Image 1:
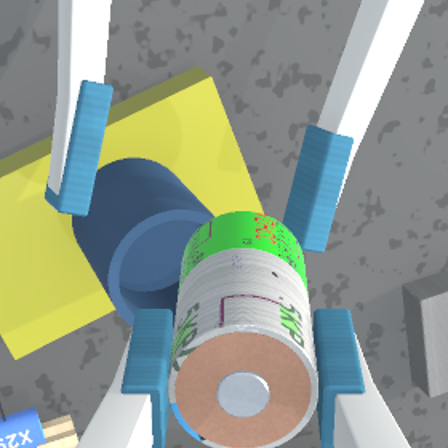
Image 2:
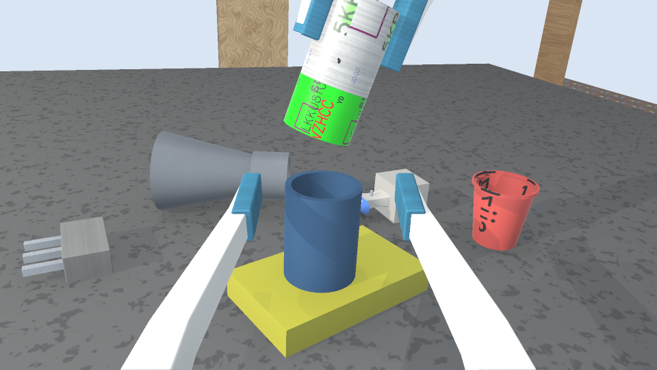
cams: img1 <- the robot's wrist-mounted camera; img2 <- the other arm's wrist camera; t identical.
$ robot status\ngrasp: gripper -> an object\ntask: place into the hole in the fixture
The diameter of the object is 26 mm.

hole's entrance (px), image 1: [175, 274]
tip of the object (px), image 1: [243, 267]
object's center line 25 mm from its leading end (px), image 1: [243, 323]
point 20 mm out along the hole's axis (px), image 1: [200, 308]
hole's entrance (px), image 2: [323, 184]
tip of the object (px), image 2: [316, 133]
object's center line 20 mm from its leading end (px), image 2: [335, 81]
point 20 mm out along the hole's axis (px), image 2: [325, 139]
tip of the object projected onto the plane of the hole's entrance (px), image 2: [313, 197]
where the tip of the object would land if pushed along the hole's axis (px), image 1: [204, 225]
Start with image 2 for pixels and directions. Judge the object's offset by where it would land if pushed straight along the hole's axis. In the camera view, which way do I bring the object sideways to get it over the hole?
To the right
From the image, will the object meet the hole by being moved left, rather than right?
No
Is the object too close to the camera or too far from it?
Too close
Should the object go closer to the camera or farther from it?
Farther
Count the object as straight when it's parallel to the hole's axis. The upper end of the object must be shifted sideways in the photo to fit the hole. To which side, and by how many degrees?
Left, 18°
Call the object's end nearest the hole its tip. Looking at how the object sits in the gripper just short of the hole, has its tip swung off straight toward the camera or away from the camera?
Its tip has swung 8° toward the camera.
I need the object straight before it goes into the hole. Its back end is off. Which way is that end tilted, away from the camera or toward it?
Away from the camera.
